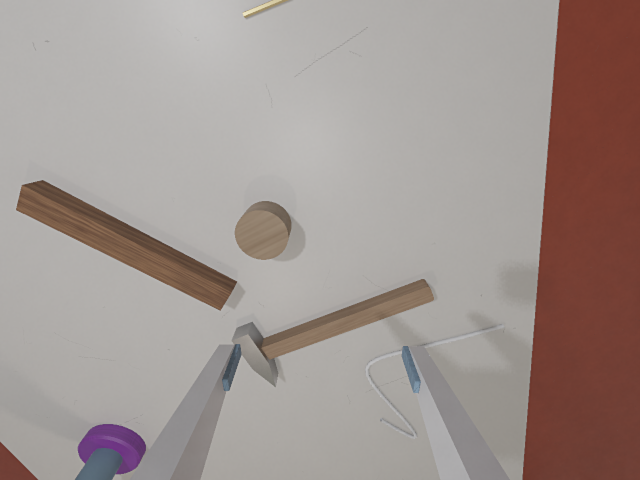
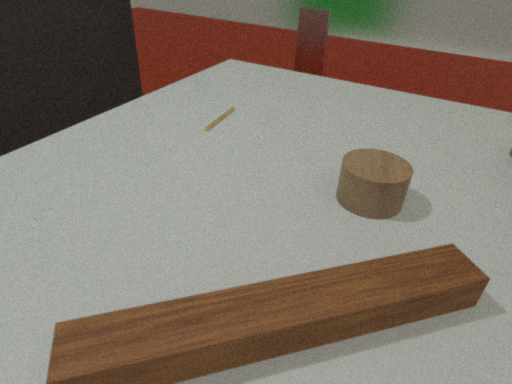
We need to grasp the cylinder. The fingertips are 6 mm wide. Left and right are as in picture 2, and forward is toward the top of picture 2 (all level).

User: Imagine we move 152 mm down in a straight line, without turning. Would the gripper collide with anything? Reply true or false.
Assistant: false
